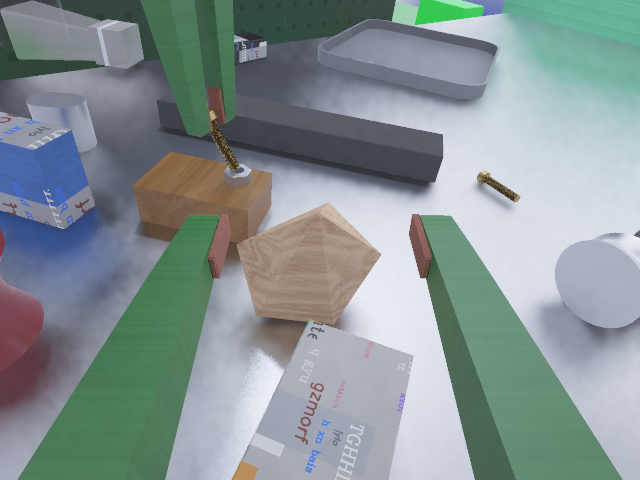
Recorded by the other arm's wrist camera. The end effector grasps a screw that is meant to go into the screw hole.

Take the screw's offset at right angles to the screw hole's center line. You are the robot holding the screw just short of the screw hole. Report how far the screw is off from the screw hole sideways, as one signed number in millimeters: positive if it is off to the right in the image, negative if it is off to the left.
-1 mm
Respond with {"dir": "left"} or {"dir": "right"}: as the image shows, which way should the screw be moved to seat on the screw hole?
{"dir": "right"}
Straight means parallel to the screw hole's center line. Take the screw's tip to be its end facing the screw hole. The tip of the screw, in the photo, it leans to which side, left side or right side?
right
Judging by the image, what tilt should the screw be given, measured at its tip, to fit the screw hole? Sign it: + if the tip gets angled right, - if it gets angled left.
-25°
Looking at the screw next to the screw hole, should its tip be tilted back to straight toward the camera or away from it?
Its tip should be tilted back away from the camera.
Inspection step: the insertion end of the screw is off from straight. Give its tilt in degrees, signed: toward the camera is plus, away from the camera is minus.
9°
